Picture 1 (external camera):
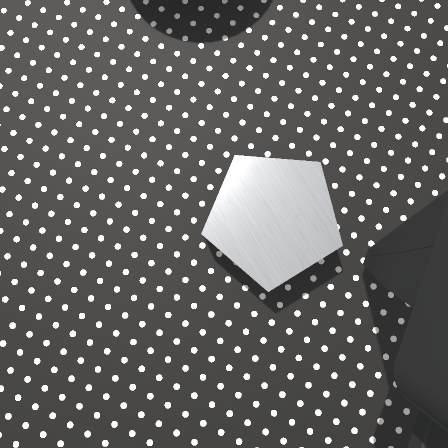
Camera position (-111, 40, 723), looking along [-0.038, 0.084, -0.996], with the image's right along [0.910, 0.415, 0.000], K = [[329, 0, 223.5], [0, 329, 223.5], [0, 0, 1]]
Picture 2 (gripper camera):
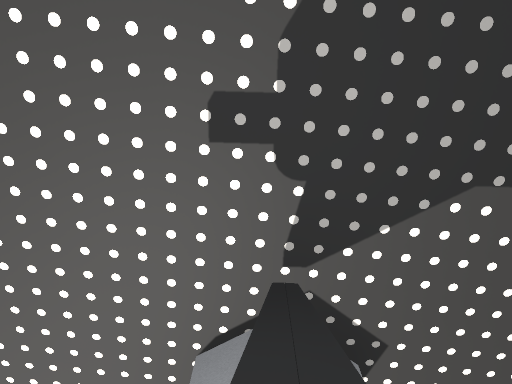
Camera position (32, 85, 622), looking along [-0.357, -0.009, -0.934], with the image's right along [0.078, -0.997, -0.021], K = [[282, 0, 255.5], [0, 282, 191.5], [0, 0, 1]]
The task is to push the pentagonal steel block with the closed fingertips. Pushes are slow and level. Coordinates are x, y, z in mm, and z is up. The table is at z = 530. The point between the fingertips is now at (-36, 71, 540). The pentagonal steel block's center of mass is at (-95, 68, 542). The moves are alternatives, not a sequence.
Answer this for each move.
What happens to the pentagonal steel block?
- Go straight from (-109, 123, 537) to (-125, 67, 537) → It slides, and turns counterclockwise by about 40° (seen from above).
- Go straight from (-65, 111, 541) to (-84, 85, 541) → It slides along with almost no turn.
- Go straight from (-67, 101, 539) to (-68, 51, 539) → It slides, and turns clockwise by about 30° (seen from above).
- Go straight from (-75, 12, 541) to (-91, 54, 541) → It slides along with almost no turn.
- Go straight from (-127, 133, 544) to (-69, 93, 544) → It slides, and turns clockwise by about 30° (seen from above).
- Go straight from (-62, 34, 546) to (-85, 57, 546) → It slides along with almost no turn.
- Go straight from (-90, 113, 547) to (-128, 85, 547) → It slides, and turns counterclockwise by about 10° (seen from above).
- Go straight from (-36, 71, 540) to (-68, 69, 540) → It slides along with almost no turn.
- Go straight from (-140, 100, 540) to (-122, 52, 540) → It slides, and turns counterclockwise by about 10° (seen from above).
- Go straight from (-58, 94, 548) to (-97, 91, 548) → It slides, and turns counterclockwise by about 30° (seen from above).
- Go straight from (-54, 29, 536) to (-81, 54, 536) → It slides along with almost no turn.
